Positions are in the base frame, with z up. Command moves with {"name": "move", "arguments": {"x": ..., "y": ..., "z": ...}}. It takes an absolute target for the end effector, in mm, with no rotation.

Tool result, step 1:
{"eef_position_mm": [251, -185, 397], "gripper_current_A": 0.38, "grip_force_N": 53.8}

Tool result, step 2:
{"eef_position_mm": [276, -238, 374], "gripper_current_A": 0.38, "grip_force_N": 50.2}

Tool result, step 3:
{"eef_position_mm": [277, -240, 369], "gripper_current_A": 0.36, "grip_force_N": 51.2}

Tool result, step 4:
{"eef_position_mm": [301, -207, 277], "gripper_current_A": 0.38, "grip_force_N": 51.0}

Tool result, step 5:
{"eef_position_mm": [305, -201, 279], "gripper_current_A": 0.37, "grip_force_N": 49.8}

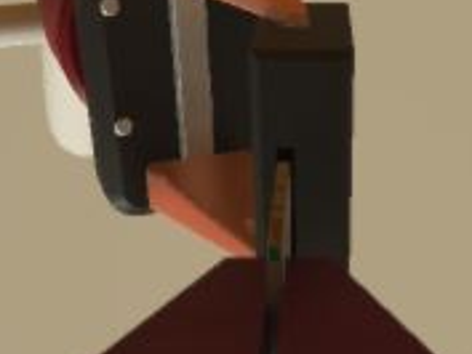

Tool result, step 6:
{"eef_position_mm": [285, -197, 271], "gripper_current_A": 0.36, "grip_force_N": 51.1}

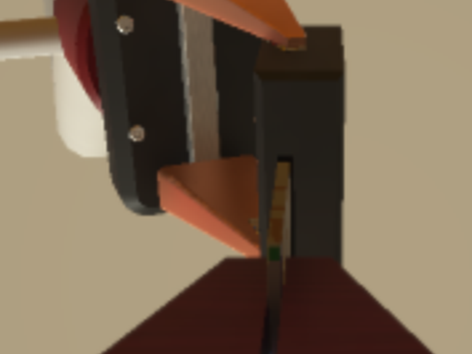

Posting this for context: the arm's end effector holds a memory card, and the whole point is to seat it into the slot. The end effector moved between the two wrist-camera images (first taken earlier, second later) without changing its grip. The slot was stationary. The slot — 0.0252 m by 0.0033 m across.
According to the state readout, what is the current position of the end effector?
[285, -197, 271]

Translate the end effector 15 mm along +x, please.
{"name": "move", "arguments": {"x": 300, "y": -197, "z": 271}}

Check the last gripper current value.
0.36 A
